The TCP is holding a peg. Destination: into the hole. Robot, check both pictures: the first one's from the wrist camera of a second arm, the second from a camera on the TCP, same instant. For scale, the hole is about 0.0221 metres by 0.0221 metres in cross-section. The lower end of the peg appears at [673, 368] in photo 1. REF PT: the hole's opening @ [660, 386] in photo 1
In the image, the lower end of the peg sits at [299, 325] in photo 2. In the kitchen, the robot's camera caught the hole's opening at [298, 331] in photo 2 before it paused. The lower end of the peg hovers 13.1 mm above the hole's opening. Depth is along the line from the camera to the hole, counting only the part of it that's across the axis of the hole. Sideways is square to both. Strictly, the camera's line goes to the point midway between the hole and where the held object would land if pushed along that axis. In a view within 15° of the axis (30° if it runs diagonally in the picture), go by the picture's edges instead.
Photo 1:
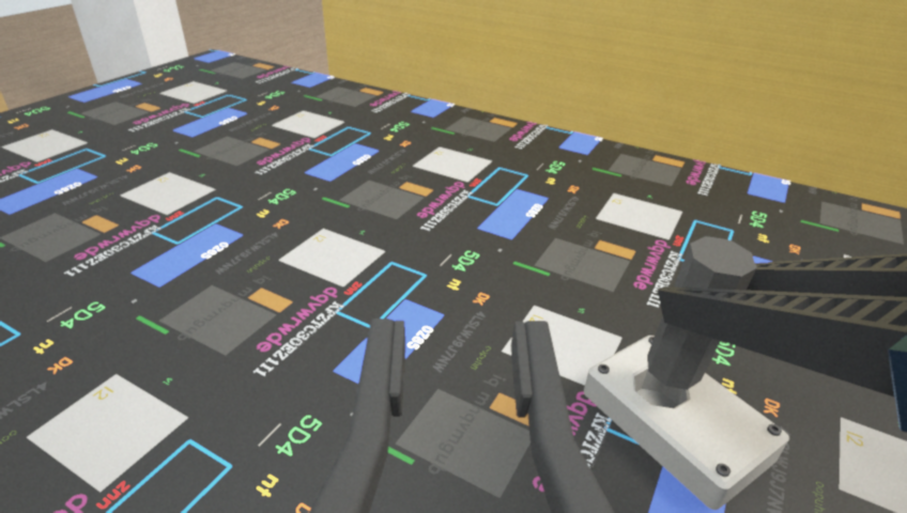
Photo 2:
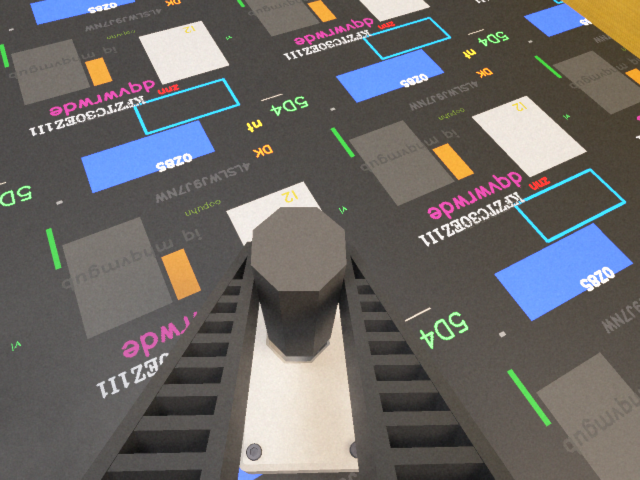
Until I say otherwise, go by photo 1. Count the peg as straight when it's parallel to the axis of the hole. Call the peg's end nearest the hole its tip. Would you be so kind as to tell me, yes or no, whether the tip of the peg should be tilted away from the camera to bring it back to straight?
No
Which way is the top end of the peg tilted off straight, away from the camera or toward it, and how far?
Toward the camera, 1.7 degrees
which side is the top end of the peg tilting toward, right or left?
right
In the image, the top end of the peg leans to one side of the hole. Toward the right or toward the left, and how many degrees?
Toward the right, 3.0°
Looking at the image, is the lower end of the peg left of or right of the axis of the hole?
Right
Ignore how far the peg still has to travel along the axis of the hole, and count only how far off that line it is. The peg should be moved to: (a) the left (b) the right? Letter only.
a
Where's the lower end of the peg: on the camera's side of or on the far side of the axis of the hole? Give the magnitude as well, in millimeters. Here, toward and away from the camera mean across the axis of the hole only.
0.5 mm to the camera's side
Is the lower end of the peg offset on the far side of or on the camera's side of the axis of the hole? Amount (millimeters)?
0.5 mm to the camera's side
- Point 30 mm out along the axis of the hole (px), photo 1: [677, 336]
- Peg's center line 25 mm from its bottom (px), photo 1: [691, 327]
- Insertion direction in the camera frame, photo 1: [-0.02, 0.82, 0.57]
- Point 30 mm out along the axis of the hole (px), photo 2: [297, 300]
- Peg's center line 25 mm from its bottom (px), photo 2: [299, 301]
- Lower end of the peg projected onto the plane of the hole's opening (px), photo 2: [299, 337]
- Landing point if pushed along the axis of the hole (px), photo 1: [666, 389]
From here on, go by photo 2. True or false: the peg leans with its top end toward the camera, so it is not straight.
True
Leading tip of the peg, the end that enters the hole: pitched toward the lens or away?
Away
